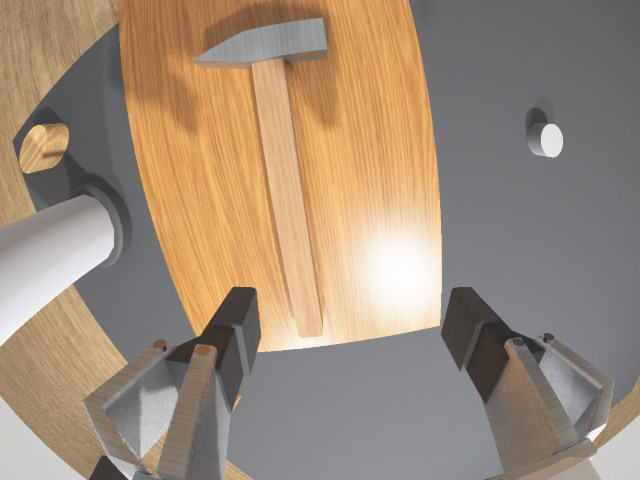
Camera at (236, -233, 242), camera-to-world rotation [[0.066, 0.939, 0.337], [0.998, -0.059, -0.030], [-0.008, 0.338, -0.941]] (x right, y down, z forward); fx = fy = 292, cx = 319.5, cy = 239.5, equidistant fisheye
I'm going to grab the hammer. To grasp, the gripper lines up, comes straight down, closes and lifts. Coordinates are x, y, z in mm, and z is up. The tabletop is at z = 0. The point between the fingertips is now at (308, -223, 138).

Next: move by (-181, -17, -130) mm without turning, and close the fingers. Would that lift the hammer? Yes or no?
No

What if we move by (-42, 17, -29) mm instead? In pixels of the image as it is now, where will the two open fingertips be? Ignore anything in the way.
(295, 200) and (463, 206)

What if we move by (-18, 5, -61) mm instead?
(282, 229) and (419, 232)

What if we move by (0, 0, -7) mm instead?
(262, 305) and (440, 304)

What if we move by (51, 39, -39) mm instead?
(346, 342) and (466, 335)

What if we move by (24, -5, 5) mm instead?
(255, 361) and (432, 360)

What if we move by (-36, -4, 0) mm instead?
(235, 235) and (446, 238)

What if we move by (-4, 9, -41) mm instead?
(287, 264) and (434, 265)

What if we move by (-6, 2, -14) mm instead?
(267, 287) and (441, 287)
